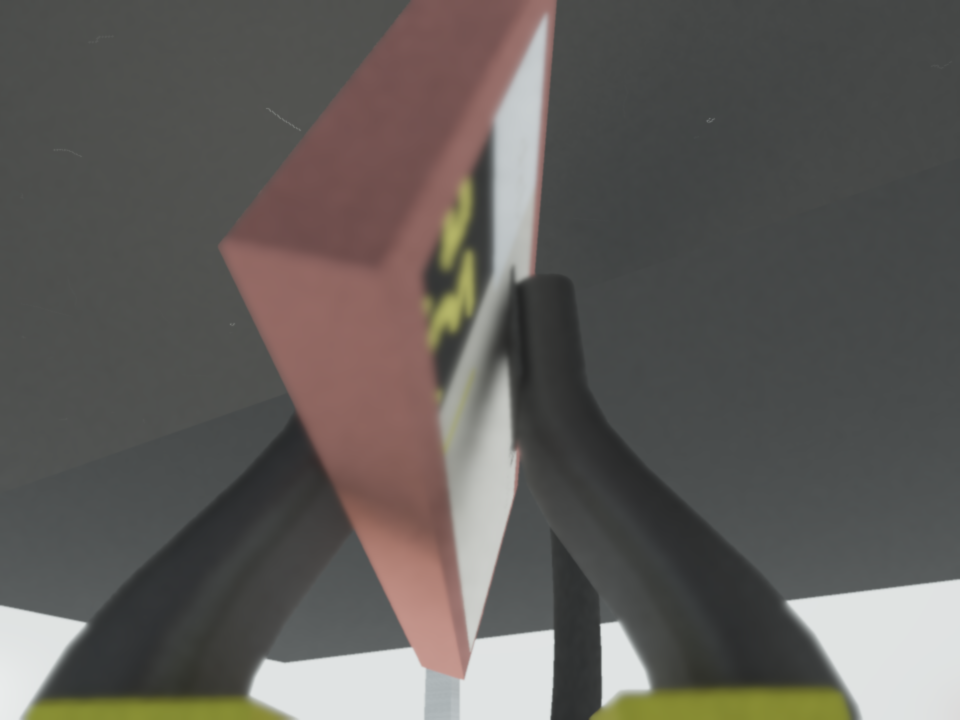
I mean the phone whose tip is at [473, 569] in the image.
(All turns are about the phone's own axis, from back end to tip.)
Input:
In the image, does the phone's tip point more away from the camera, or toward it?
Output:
away

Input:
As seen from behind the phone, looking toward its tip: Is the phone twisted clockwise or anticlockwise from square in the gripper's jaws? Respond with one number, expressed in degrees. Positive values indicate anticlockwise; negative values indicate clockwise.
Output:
-17

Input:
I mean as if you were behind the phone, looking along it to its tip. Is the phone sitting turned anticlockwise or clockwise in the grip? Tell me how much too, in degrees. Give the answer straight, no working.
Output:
17 degrees clockwise

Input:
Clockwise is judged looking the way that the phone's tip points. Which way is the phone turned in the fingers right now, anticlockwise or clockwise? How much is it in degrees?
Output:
17 degrees clockwise
